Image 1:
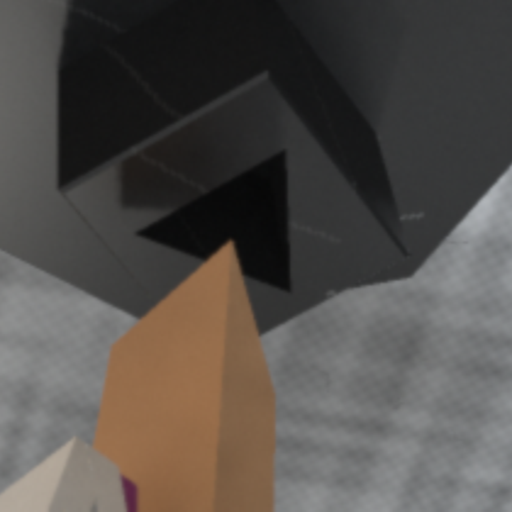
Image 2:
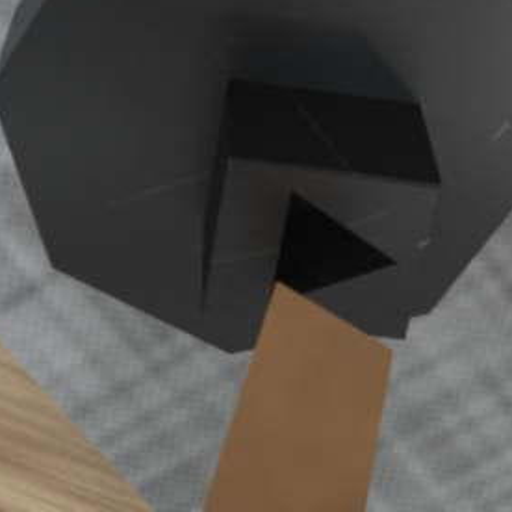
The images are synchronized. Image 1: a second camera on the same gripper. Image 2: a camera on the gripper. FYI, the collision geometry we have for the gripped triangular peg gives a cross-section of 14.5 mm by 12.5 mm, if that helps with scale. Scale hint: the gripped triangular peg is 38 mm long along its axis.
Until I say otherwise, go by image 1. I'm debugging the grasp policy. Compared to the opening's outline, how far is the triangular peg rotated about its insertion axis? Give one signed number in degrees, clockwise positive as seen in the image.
-12°
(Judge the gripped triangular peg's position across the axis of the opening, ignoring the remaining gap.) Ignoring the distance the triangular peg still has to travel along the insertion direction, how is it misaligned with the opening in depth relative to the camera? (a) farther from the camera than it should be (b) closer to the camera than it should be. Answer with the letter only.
a
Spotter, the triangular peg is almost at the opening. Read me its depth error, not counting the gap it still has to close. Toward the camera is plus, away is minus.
-2 mm
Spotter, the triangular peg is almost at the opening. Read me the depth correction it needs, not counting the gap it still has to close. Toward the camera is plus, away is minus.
+2 mm
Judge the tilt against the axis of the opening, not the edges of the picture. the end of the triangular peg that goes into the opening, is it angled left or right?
right
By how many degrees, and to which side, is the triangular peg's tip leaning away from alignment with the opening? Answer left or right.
7 degrees, right
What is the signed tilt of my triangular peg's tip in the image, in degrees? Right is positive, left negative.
7°
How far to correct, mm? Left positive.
-4 mm
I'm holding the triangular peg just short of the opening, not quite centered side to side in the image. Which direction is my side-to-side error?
Leftward.
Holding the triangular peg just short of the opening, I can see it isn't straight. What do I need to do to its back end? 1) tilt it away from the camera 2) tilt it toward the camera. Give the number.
1
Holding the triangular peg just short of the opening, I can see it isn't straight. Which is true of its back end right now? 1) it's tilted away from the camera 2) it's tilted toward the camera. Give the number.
2
